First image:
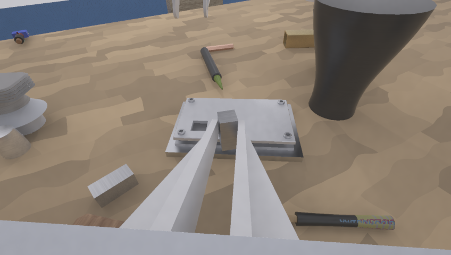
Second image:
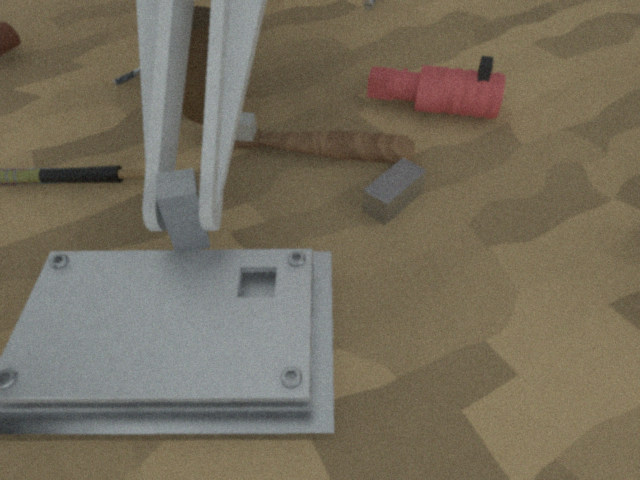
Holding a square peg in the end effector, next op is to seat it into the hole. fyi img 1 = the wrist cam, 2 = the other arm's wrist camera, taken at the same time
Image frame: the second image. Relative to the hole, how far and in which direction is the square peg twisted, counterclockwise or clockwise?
It's twisted 14.1° counterclockwise.
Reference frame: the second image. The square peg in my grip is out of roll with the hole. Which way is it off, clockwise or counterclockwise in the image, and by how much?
Counterclockwise, by 14.1°.
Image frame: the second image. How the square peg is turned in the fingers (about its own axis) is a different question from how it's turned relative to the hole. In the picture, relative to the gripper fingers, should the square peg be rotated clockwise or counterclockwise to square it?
It should be rotated clockwise.
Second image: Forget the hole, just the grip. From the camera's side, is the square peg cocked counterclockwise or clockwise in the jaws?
counterclockwise
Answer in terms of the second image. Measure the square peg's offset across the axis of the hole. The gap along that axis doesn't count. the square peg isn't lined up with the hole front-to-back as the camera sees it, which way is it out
back, away from the camera
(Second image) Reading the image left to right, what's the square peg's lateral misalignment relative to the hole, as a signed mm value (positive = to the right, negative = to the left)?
-17.2 mm
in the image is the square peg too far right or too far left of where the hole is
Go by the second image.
too far left
